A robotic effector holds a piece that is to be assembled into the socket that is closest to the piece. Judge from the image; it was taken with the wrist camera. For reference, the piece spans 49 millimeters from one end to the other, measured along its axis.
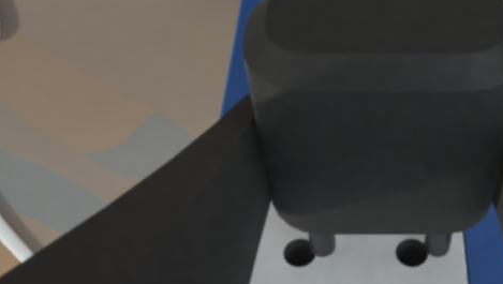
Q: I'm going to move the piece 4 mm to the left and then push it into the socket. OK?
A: Yes. It's already straight, so go ahead.
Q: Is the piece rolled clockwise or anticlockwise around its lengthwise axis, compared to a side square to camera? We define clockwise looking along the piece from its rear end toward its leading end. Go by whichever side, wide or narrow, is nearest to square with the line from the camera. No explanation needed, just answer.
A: Anticlockwise
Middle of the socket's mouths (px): (355, 252)
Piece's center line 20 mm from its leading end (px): (381, 175)
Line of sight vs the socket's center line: 30 degrees
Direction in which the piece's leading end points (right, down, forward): [0.00, 0.62, 0.79]
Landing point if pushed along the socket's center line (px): (379, 253)
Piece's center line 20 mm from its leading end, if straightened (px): (381, 175)
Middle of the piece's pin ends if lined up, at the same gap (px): (355, 246)
